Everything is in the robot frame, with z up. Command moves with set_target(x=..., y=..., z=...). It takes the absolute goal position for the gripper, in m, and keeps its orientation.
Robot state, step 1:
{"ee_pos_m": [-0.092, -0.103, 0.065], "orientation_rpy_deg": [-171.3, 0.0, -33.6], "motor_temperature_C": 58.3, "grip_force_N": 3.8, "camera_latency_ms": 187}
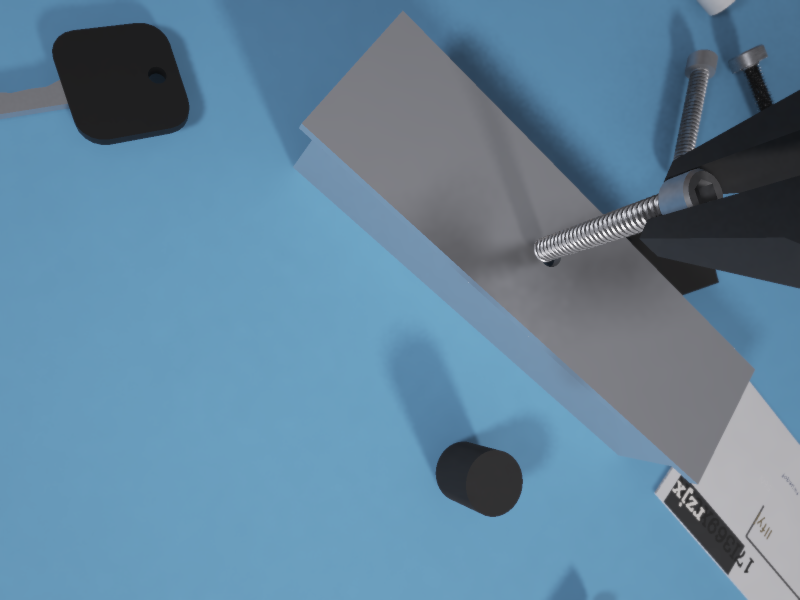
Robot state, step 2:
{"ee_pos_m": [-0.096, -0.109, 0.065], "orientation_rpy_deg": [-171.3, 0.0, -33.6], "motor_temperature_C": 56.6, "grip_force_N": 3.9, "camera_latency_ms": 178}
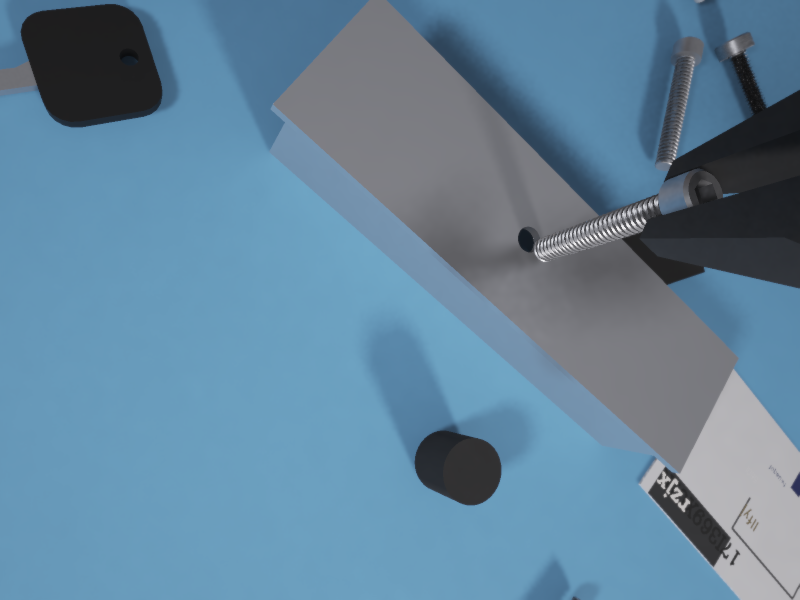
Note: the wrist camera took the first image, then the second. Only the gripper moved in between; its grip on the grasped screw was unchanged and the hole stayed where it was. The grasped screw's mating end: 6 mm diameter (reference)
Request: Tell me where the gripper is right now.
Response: [-0.096, -0.109, 0.065]

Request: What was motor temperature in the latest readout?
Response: 56.6 C

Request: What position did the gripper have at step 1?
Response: [-0.092, -0.103, 0.065]
